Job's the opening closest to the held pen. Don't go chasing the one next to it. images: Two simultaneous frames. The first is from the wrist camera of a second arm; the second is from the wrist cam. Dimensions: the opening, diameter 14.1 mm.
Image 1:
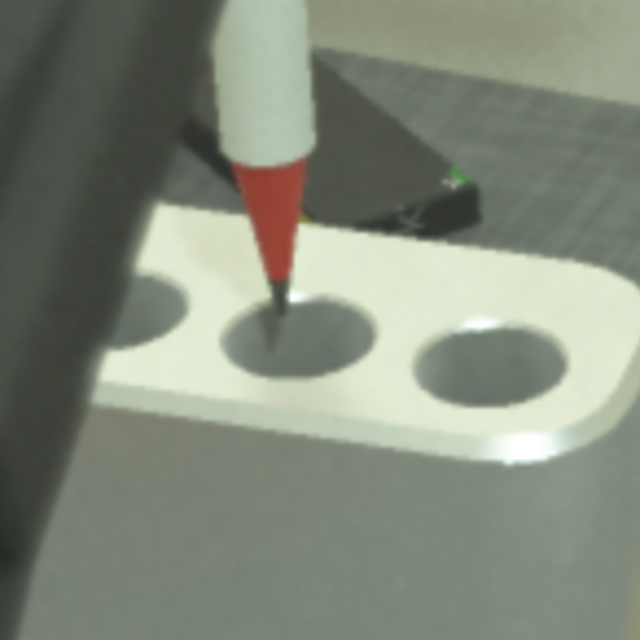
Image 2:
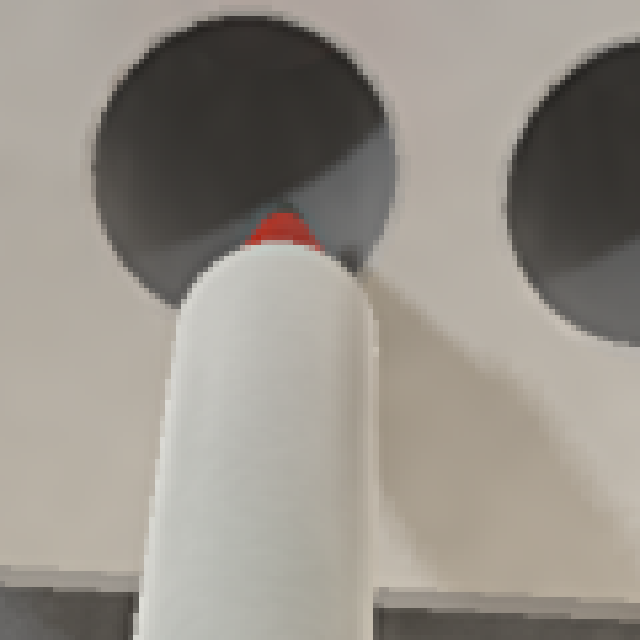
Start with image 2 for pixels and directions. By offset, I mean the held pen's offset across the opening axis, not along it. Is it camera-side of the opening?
No.
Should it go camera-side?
Yes.
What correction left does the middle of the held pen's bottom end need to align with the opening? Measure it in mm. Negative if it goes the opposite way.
+2.1
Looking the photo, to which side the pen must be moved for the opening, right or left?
Left
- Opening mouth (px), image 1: (299, 335)
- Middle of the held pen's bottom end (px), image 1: (282, 314)
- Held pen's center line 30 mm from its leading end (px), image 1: (260, 40)
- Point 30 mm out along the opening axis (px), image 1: (278, 61)
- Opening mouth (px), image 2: (243, 176)
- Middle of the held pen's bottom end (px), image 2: (285, 210)
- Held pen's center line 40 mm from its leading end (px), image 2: (262, 521)
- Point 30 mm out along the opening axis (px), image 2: (222, 394)
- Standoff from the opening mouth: 1.5 mm
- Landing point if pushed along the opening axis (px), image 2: (286, 200)
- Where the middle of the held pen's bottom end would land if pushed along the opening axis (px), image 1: (283, 327)
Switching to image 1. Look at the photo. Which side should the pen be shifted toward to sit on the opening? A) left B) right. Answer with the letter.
B
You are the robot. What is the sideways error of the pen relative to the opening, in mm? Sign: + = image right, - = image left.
-1.5 mm
